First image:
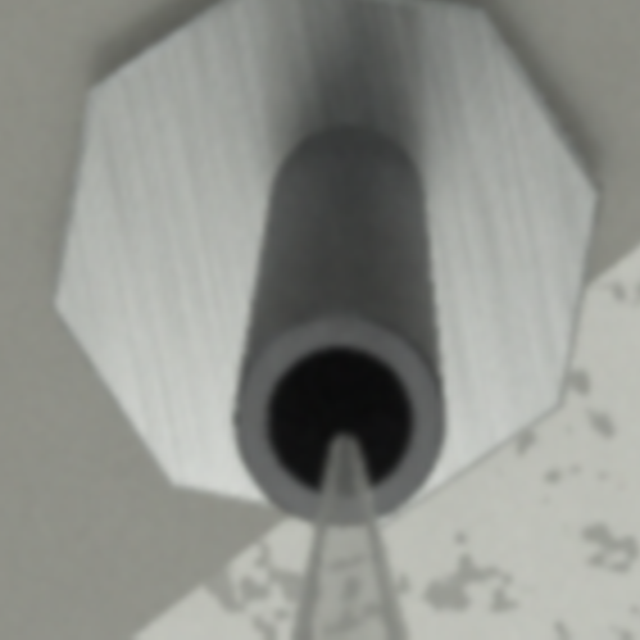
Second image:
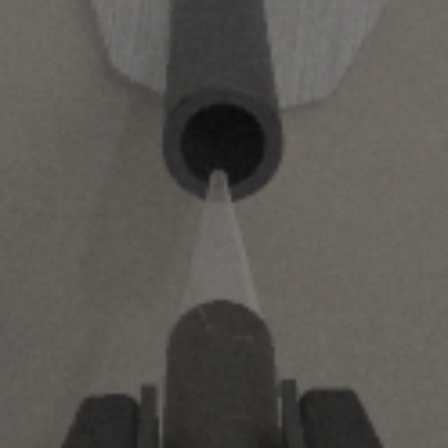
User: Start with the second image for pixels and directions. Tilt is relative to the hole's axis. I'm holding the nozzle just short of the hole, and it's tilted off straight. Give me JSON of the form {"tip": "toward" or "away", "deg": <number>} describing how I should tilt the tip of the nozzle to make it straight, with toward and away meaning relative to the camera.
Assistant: {"tip": "toward", "deg": 2}
